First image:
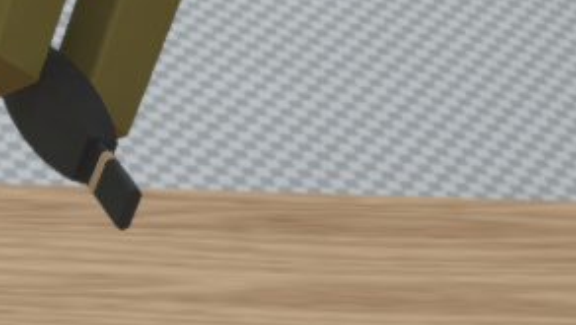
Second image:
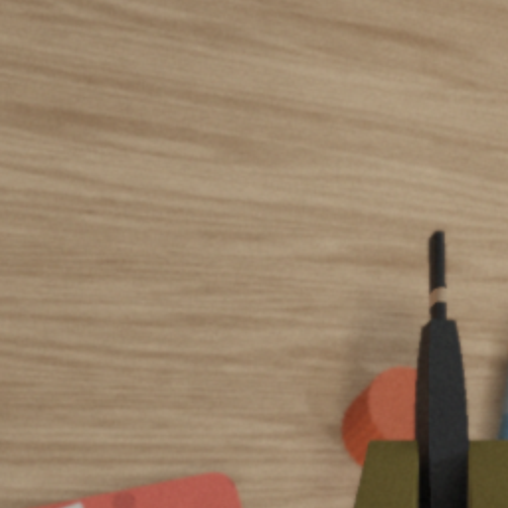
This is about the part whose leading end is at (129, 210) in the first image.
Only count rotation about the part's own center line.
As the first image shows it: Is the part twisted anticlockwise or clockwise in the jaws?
anticlockwise
